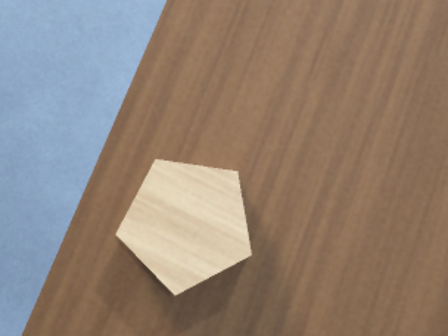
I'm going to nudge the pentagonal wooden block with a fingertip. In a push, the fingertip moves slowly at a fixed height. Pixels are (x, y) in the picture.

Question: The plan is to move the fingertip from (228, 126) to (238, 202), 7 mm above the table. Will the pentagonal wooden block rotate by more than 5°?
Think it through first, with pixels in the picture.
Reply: In the picture, it goes mostly down.
The center of mass is at (189, 222).
The push's line passes right of the center of mass.
Pushing down, right of the center of mass, turns it clockwise.
Answer: Yes.
